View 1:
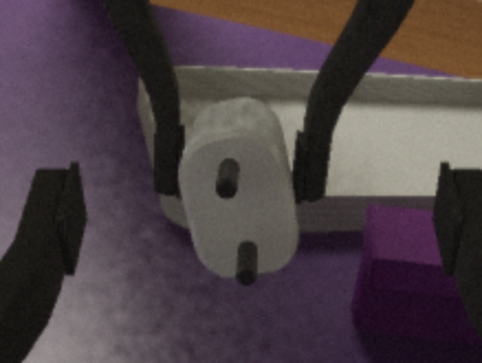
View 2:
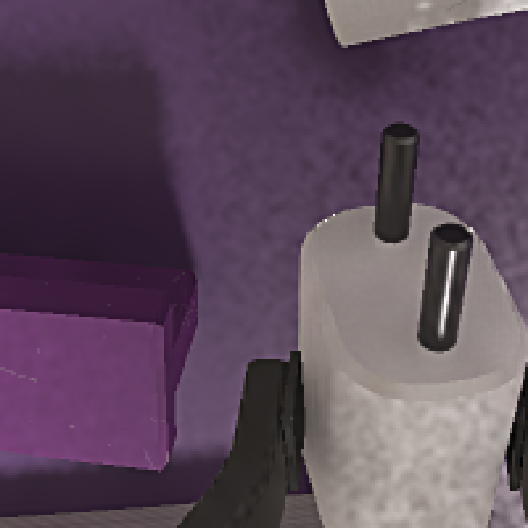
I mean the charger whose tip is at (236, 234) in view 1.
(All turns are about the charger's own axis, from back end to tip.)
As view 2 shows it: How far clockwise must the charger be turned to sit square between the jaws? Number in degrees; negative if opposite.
16
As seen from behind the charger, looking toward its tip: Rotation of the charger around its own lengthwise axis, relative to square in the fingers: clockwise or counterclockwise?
Clockwise
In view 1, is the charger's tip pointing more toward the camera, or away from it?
Toward
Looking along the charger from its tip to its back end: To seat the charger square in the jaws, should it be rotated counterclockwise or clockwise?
Clockwise
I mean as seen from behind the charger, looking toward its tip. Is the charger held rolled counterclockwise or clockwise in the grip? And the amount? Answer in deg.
16° clockwise
